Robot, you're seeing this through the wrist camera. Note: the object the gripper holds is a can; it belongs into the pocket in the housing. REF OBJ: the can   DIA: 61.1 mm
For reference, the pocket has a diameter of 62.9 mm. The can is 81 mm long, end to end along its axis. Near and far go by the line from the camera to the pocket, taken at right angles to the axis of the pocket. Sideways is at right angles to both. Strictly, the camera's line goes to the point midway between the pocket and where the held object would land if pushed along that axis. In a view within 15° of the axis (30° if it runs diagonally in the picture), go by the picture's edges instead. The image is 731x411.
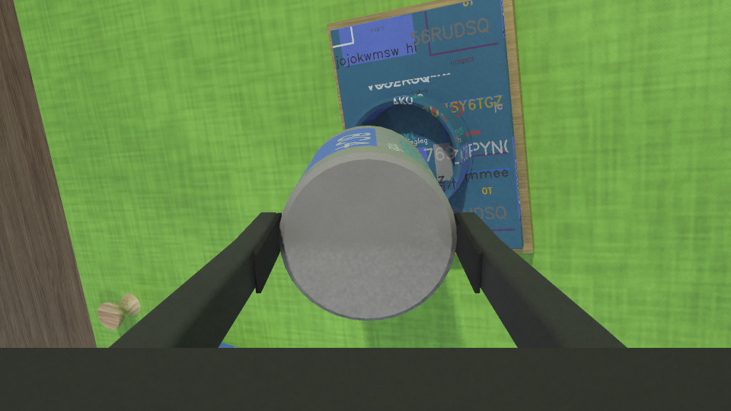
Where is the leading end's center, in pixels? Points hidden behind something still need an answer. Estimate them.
(367, 188)
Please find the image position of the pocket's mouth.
(400, 159)
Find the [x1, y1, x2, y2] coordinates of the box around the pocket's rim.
[350, 104, 454, 212]
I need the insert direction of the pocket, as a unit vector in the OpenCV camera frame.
[0.36, -0.25, 0.90]
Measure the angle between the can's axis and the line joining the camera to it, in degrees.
13 degrees
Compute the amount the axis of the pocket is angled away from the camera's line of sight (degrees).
20 degrees
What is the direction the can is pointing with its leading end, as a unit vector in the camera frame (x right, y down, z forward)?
[0.00, -0.28, 0.96]
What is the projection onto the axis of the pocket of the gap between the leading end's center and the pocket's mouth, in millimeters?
52.7 mm
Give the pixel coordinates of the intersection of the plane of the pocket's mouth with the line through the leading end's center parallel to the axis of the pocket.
(400, 169)
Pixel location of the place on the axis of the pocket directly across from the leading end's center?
(367, 176)
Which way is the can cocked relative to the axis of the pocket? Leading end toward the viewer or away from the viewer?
away
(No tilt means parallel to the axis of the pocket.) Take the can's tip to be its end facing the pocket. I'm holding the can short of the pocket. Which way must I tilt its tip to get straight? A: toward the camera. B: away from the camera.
A
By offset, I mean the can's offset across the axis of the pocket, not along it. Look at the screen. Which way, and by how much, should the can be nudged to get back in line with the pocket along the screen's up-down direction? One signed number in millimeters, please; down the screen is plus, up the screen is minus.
-5.2 mm
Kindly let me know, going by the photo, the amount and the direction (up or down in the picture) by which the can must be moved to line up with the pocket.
Up, 5.2 mm
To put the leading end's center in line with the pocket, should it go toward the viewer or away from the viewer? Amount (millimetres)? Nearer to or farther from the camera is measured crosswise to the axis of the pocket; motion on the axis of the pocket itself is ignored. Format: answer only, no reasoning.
toward, 2.5 mm
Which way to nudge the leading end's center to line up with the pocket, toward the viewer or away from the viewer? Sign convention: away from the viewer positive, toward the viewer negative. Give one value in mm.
-2.5
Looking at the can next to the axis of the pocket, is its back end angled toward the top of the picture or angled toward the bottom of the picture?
down
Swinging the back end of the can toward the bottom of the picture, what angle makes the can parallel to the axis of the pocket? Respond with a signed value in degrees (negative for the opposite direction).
-11
